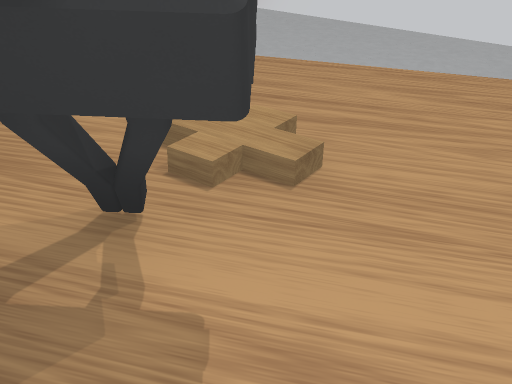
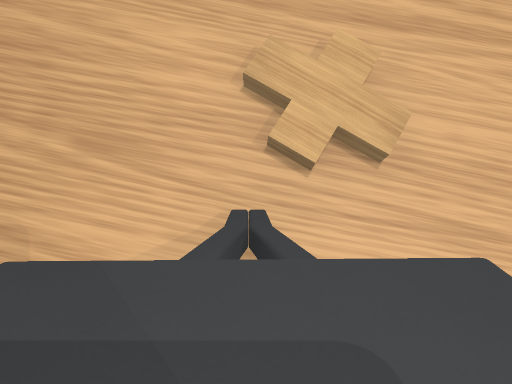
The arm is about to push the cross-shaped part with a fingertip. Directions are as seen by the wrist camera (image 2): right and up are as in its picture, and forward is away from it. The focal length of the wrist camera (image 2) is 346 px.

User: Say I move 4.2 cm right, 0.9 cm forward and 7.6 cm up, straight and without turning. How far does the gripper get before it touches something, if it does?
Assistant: About 3.2 cm

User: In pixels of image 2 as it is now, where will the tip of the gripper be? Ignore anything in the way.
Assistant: (336, 62)

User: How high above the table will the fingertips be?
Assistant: 1.7 cm
